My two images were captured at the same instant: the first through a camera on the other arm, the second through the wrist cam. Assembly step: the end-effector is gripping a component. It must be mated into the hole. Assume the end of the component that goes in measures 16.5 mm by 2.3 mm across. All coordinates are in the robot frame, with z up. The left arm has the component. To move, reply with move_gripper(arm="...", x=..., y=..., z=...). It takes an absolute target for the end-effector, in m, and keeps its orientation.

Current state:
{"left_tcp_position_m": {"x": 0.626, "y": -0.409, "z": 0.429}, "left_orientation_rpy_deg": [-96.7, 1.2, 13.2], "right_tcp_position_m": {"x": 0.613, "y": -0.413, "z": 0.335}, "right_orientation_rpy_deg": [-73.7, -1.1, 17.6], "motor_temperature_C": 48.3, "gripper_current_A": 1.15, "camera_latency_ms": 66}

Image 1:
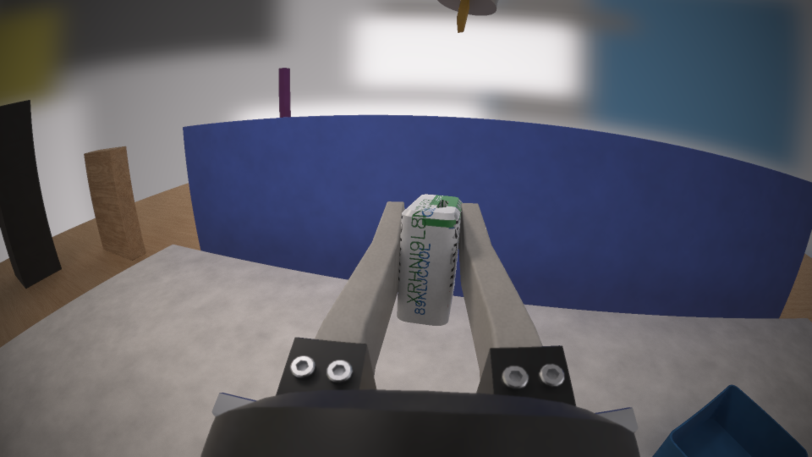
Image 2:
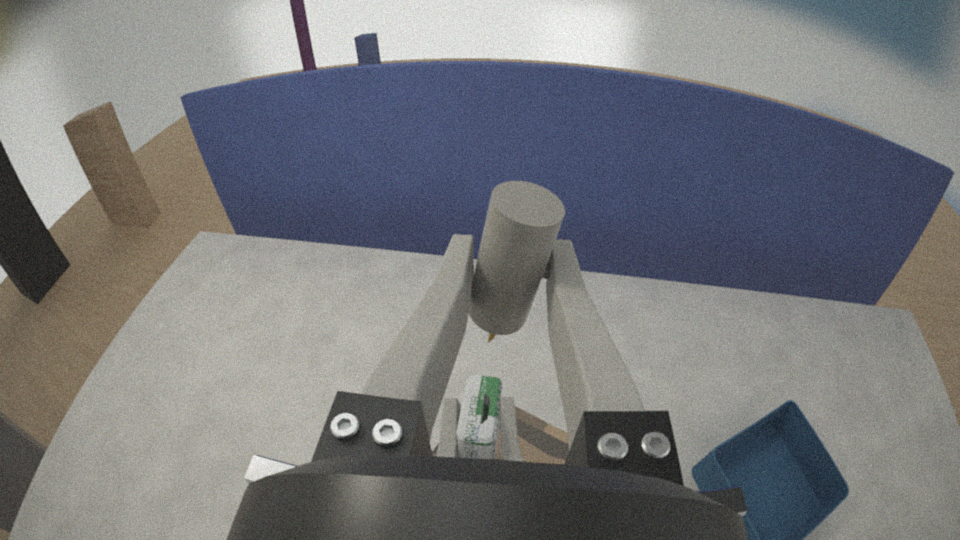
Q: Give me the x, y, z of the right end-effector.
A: {"x": 0.613, "y": -0.413, "z": 0.335}
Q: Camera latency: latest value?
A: 66 ms
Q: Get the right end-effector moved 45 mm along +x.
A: move_gripper(arm="right", x=0.658, y=-0.413, z=0.335)
